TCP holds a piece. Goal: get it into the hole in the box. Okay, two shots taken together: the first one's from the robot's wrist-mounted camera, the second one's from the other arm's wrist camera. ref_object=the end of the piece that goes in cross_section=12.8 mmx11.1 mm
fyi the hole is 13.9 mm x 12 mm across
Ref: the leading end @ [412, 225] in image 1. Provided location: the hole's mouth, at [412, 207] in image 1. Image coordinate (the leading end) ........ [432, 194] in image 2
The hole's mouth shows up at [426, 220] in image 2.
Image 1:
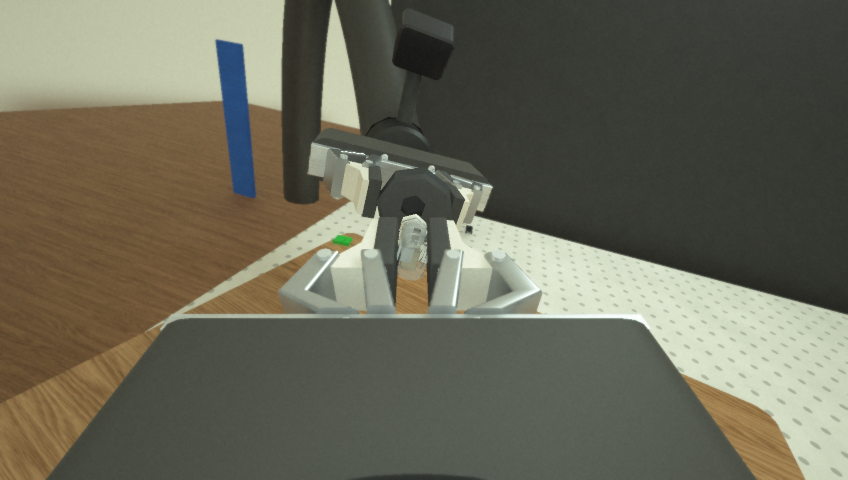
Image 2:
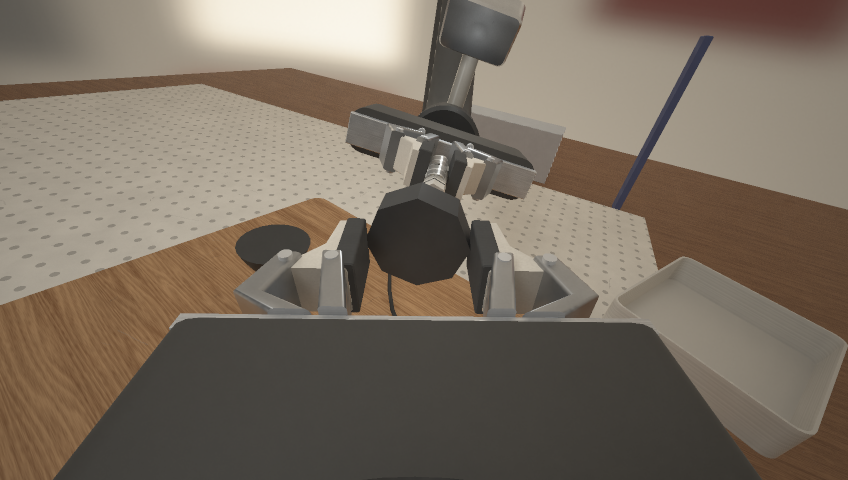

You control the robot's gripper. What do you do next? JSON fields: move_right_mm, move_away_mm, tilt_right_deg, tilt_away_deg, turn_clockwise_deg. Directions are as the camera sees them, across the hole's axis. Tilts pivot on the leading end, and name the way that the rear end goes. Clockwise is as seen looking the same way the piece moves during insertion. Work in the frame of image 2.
{"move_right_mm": 0.0, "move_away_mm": 0.0, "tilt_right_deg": 0, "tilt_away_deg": 0, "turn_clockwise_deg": 0}
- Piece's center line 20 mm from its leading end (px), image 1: [412, 245]
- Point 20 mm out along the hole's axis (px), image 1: [412, 221]
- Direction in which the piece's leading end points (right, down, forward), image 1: [-0.03, -0.44, 0.90]
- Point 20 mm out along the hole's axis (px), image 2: [431, 198]
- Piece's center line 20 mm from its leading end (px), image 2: [436, 177]
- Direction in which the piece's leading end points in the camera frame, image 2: [-0.13, 0.57, -0.81]
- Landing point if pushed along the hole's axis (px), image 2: [426, 220]
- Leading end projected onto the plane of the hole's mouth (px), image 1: [412, 207]
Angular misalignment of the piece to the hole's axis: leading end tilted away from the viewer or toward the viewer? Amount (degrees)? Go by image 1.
0°
